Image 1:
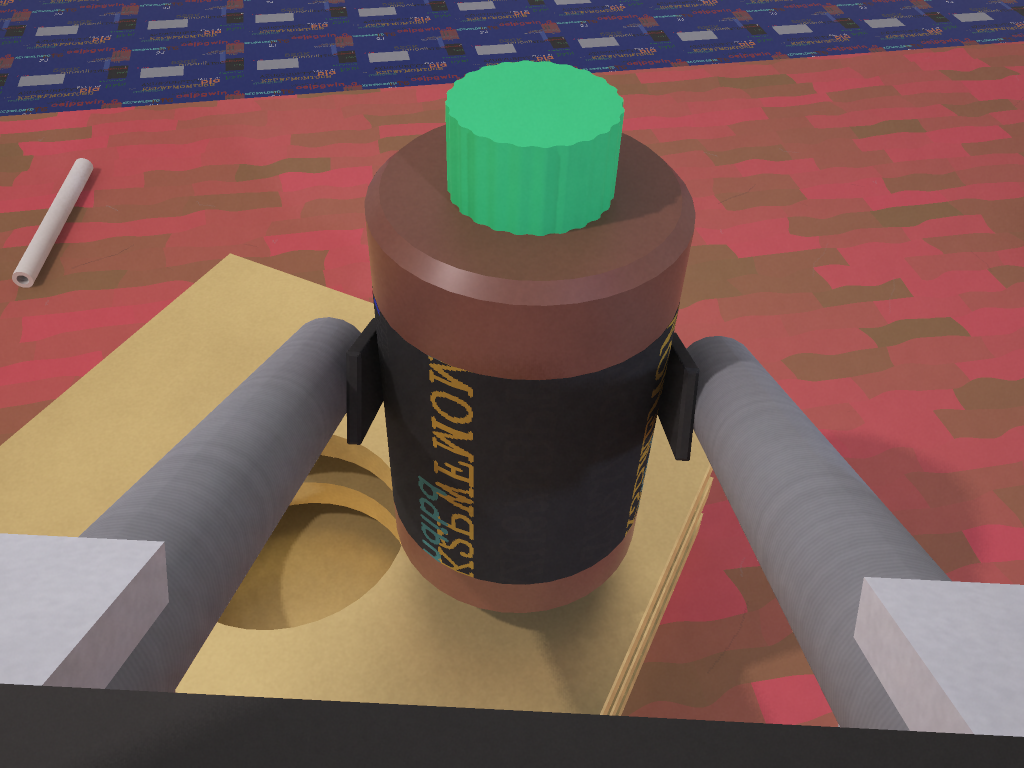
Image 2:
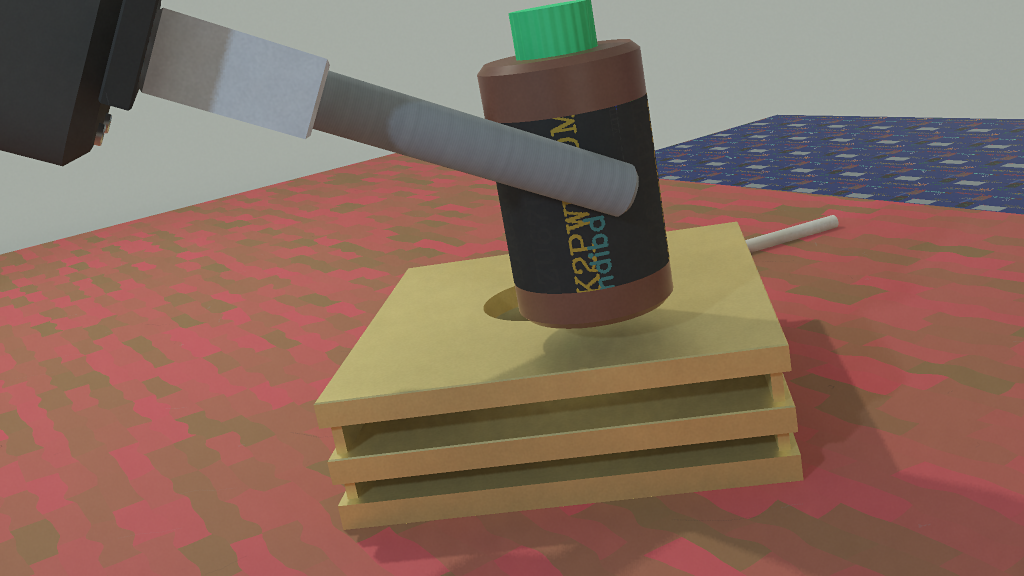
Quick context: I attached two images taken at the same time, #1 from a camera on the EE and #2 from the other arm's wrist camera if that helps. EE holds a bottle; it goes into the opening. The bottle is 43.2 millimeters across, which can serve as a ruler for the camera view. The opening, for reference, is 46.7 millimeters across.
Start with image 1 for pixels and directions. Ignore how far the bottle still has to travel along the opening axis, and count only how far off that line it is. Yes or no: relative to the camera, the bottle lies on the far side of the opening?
No

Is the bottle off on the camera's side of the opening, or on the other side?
the camera's side
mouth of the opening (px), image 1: (284, 521)
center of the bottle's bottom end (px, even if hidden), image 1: (514, 515)
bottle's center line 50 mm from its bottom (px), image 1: (525, 304)
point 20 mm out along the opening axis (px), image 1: (268, 452)
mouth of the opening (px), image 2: (555, 295)
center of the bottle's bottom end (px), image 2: (596, 304)
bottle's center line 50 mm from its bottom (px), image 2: (568, 127)
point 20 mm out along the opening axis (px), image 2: (545, 235)
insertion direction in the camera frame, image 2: [0.17, 0.95, 0.27]
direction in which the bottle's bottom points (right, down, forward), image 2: [0.17, 0.95, 0.27]
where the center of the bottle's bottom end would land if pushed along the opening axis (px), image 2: (601, 332)
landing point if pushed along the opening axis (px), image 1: (513, 541)
